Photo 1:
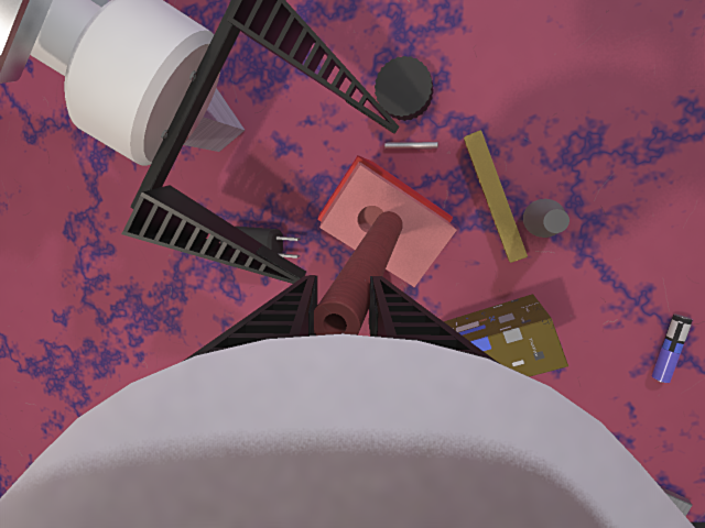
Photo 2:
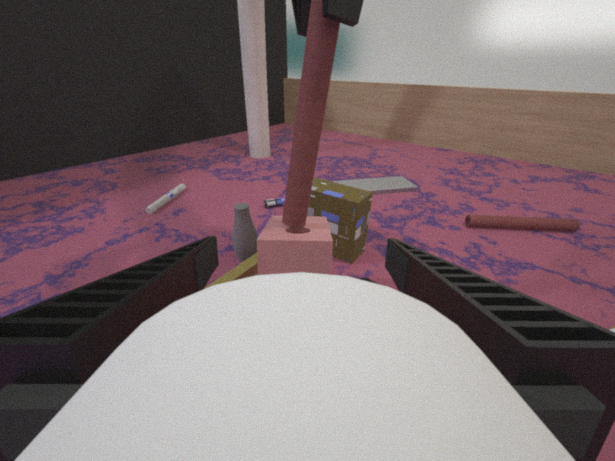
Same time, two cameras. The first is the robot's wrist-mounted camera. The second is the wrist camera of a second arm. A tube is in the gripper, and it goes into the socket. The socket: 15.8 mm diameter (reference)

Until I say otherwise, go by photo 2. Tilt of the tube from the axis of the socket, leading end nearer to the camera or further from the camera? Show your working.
If it were straight, the tube would be seen about 77° from end-on
It's seen about 67° from end-on
Its tail end leans 77 - 67 = 10° nearer to the camera, so its leading end points further from the camera
So: further
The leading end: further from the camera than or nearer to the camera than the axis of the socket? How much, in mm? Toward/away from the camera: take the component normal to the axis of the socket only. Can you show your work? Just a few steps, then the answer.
Photo 2: leading end at (293, 222), socket at (298, 230)
Photo 1: leading end at (388, 224), socket at (371, 219)
Let g be the gap along the axis, d the offset away from photo 2's camera, and s the offset to the right in photo 2
s ≈ -2.7 mm
In photo 2 it looks 5.1 mm out along the axis: 0.97 g + 0.25 d = 5.1
In photo 1 it looks 8.4 mm across the axis (right is positive): 0.7 d - 0.71 s = 8.4
Solving: g = 2.9 mm, d = 9.3 mm
So: further, 9.3 mm
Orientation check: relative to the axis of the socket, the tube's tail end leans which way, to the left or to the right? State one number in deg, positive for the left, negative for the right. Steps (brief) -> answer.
Leading end at (293, 222)
50 mm back along its center line: (306, 141)
If it were straight, that would be at (294, 140)
The difference has a component of 11.9 px to the right
At about 1.73 px/mm, that's 11.9 / 1.73 = 6.9 mm
Its tail end leans asin(6.9 / 50) = 8° that way, so its leading end points to the left
So: -8
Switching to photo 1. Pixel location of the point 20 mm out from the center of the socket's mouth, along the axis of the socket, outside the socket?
(373, 227)
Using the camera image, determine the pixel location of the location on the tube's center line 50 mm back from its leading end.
(374, 252)
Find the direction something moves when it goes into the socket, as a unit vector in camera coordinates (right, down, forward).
[-0.01, -0.30, 0.95]
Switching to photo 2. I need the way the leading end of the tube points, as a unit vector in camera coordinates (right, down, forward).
[-0.16, 0.90, 0.40]
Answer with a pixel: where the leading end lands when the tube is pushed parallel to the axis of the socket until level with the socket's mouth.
(293, 226)
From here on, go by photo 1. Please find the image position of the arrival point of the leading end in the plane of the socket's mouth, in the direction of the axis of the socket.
(388, 223)
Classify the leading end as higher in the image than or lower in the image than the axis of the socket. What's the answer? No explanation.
lower
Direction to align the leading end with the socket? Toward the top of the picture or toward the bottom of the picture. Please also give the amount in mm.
up, 2.4 mm
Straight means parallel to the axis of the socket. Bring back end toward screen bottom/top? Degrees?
Toward screen top, 2°
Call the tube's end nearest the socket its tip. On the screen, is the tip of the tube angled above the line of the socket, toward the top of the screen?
Yes
